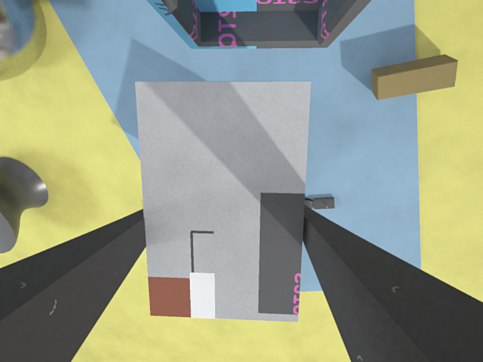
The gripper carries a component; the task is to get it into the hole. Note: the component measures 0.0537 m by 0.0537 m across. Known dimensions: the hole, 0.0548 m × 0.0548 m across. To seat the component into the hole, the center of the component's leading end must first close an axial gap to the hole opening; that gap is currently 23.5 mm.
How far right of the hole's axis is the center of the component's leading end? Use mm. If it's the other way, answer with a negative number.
-11
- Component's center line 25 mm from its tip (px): [230, 153]
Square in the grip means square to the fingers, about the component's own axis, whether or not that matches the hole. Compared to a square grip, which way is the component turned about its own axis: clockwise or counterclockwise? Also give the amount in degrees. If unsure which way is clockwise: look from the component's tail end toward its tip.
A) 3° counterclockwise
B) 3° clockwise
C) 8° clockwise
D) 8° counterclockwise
A
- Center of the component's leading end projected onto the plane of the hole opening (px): [229, 25]
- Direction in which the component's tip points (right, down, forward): [0.01, -0.98, -0.20]
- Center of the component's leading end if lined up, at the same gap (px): [257, 90]
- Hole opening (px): [258, 26]
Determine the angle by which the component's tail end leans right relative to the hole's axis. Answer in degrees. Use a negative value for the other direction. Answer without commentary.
0
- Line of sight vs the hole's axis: 73°
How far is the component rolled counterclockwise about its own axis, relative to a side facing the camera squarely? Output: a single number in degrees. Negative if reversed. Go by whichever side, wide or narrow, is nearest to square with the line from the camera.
+5
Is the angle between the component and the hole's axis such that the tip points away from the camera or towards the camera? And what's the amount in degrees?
0°
